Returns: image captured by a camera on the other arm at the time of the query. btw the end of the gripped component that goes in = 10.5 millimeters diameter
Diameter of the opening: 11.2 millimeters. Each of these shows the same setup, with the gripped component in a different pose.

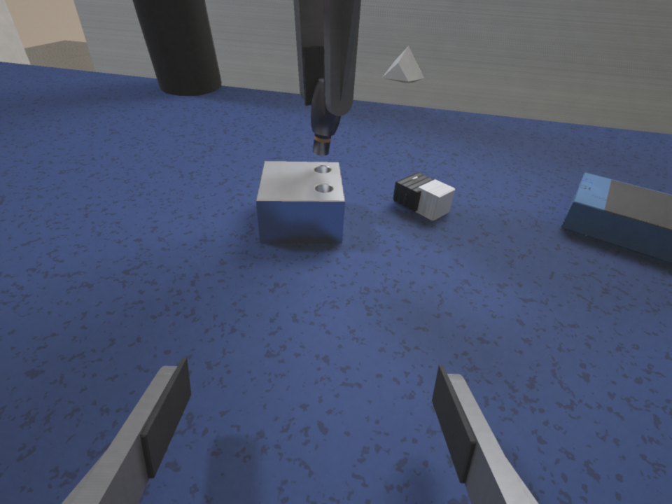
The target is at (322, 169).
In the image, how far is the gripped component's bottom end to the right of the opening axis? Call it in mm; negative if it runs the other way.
-1.6

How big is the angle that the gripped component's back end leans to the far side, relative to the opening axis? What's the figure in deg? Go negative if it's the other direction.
+4

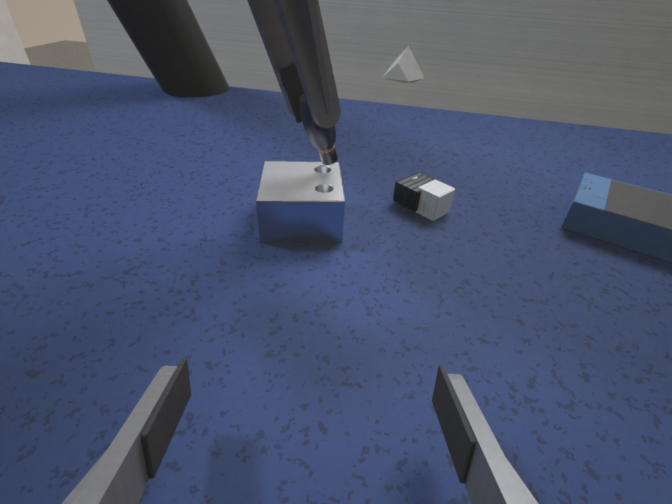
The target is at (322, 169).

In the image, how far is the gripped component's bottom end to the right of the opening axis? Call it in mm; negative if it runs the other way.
+4.6

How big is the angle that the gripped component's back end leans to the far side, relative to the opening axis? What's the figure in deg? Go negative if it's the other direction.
-6

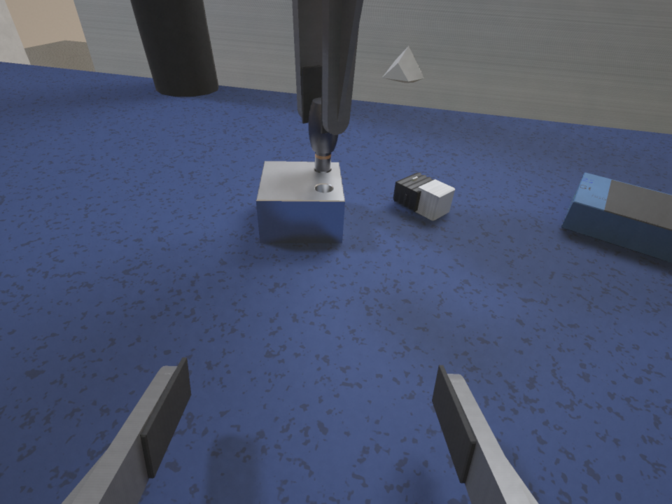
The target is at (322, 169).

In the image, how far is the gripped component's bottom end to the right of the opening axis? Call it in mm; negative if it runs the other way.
0.0

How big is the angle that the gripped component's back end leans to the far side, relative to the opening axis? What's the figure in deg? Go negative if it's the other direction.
0

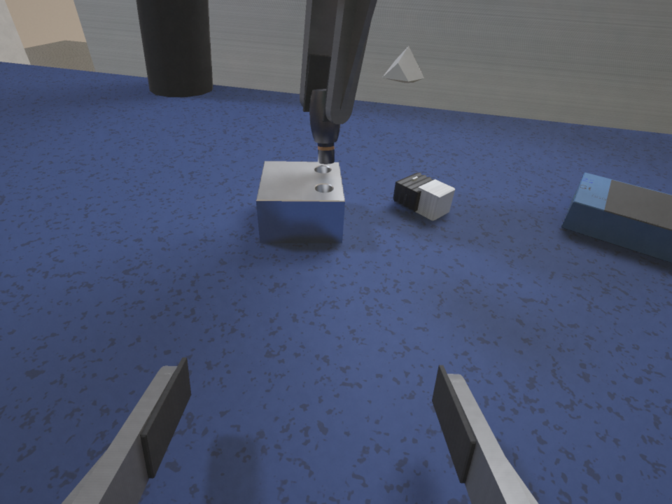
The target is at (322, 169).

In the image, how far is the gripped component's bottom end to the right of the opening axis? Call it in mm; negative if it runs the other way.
+2.3

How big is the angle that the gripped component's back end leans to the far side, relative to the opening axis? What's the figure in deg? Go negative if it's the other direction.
+10

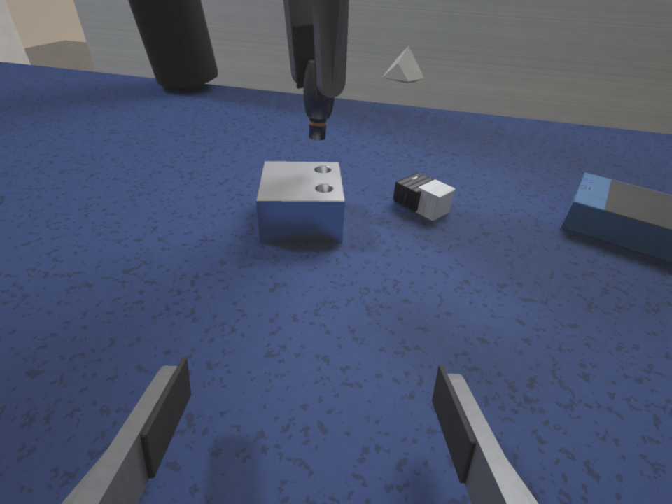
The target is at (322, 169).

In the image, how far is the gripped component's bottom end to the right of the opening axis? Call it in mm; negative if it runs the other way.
-4.0

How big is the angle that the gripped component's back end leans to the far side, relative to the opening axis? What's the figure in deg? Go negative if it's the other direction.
+4

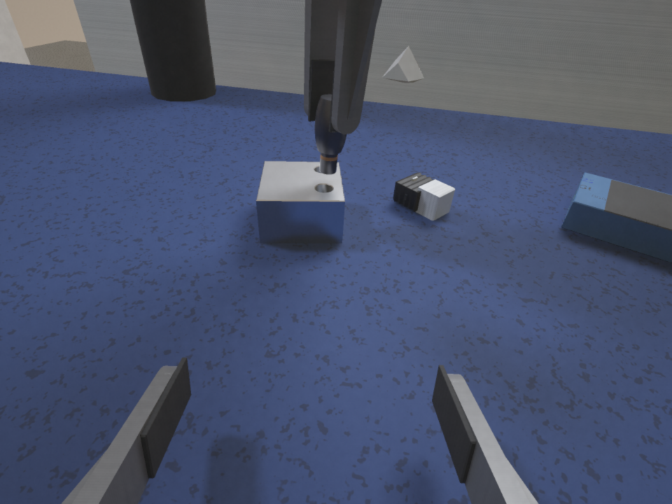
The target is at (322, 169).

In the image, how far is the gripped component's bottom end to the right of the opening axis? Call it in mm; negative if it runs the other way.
+3.3

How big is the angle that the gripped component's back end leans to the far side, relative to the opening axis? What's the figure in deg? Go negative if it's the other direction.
+2

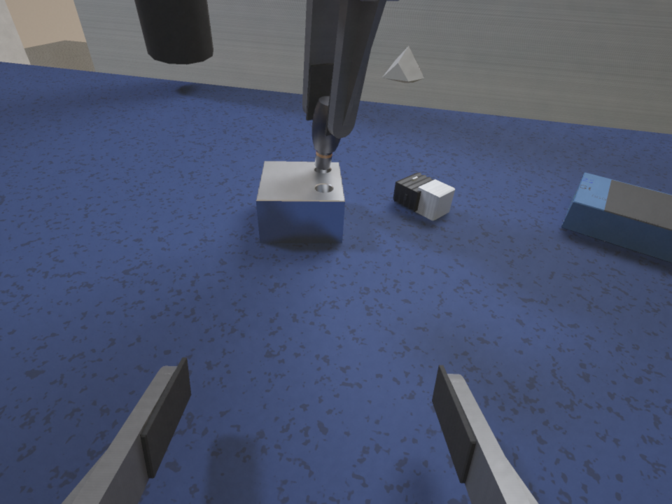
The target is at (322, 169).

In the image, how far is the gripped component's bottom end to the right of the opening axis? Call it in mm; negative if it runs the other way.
-0.1

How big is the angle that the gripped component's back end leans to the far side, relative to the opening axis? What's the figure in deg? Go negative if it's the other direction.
-7
